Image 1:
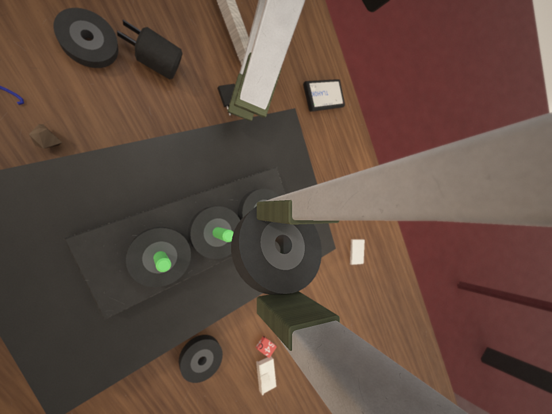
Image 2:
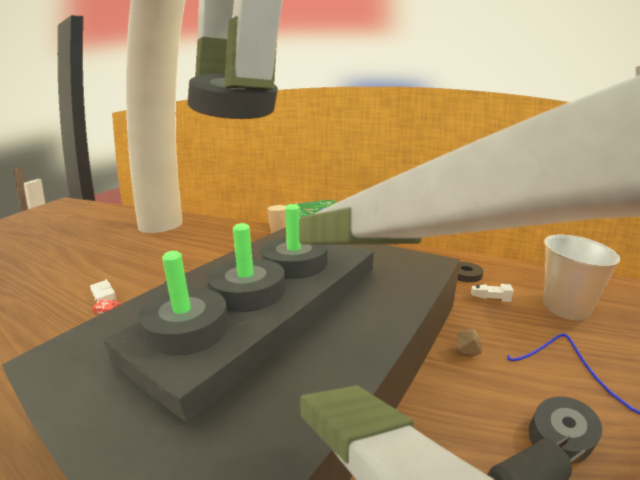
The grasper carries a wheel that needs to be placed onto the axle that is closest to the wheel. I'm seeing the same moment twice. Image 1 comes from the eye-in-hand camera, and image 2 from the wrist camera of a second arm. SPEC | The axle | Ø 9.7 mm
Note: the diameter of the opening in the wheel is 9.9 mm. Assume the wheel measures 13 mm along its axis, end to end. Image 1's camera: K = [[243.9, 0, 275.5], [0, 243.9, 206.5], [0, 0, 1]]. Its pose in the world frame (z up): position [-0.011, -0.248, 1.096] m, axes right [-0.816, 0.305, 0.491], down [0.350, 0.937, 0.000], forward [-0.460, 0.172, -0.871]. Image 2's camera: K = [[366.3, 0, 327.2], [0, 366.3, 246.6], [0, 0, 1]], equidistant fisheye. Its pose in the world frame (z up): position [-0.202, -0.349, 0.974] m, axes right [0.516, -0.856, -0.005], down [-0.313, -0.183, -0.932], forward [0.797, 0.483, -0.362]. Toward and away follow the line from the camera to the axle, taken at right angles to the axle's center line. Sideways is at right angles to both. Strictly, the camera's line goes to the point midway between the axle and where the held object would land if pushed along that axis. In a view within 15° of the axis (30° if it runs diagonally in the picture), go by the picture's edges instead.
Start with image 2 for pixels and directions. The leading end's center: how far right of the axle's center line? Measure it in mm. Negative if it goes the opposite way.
-1.6
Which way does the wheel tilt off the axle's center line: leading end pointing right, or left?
Left
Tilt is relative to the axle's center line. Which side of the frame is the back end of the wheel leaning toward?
Right
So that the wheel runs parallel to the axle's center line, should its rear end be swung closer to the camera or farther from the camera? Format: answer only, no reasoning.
Farther
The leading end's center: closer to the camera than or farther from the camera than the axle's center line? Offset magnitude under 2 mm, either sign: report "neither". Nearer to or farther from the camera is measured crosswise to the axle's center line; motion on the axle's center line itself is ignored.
neither
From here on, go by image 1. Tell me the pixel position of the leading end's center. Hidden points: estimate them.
(272, 249)
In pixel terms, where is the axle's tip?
(229, 236)
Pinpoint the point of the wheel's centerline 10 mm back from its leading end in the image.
(281, 245)
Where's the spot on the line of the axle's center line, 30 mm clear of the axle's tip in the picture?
(243, 240)
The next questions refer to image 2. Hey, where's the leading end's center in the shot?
(230, 105)
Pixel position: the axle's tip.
(240, 225)
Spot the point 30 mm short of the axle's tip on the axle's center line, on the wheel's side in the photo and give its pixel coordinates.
(237, 173)
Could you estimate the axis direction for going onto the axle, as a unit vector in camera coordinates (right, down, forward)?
[0.01, 0.93, 0.36]
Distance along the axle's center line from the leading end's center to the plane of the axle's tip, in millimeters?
67.5 mm
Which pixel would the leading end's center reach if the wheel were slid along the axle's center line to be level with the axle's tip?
(238, 225)
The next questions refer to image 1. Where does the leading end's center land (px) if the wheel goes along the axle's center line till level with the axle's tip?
(231, 236)
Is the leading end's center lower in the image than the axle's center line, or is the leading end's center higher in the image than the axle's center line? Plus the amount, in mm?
0.5 mm higher
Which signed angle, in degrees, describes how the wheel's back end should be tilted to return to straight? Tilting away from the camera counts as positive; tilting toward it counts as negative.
+7.5°
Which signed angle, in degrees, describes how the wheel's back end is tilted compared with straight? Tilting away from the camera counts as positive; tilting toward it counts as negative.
-7.5°
